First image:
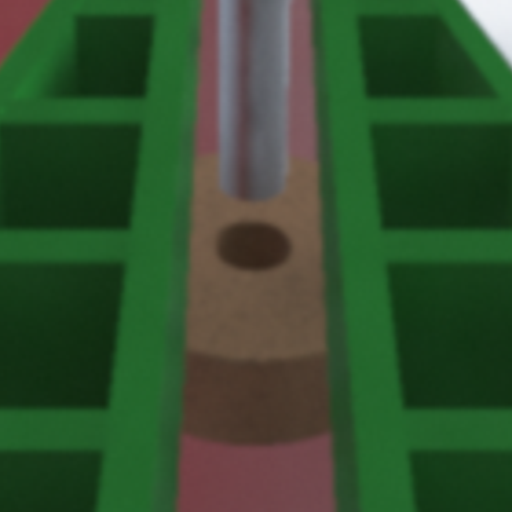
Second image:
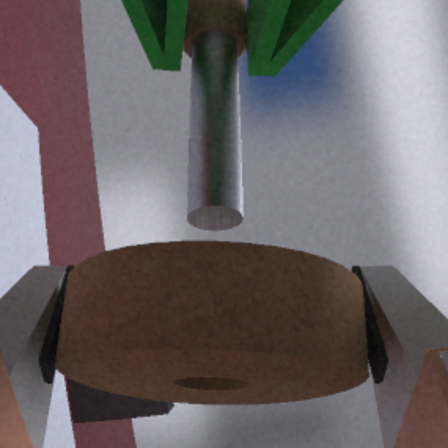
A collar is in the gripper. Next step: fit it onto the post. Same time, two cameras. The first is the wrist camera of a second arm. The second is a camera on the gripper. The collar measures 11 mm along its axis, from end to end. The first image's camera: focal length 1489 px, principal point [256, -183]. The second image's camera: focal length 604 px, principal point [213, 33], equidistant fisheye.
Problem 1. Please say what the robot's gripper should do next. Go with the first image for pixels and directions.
Shift the collar 2 mm toward the viewer. Then push it straight on.
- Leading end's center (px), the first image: [253, 245]
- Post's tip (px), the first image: [252, 181]
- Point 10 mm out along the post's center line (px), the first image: [251, 259]
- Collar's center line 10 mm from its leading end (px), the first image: [249, 317]
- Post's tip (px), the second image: [215, 218]
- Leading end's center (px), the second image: [214, 297]
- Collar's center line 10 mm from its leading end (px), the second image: [211, 376]
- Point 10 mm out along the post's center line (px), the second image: [215, 292]
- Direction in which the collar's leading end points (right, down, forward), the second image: [0.03, -0.73, 0.69]
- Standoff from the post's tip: 10 mm
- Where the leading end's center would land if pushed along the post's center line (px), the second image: [214, 226]
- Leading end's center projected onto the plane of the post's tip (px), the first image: [253, 169]
